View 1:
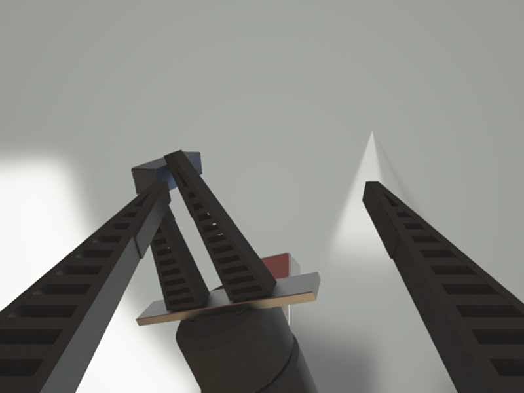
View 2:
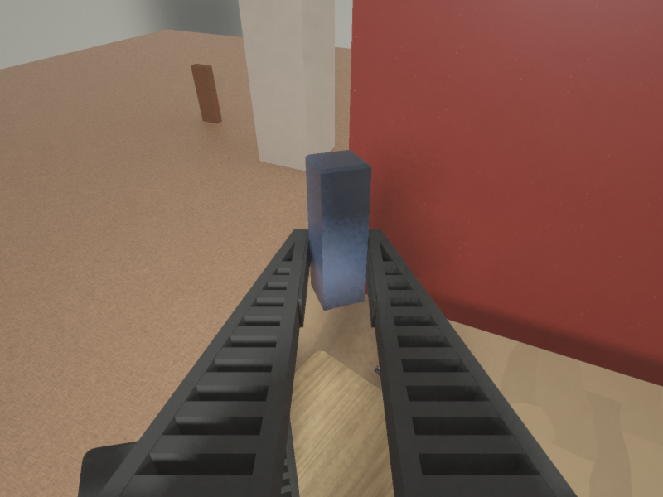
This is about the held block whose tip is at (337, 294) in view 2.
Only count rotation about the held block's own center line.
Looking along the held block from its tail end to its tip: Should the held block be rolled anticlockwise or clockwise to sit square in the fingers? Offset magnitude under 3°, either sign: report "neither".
Clockwise
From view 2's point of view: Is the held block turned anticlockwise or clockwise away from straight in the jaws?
Anticlockwise
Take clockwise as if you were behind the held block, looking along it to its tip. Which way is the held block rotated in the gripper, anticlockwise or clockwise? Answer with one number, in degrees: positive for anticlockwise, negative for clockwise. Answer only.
20
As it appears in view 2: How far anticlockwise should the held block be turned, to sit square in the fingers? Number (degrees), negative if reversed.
-20
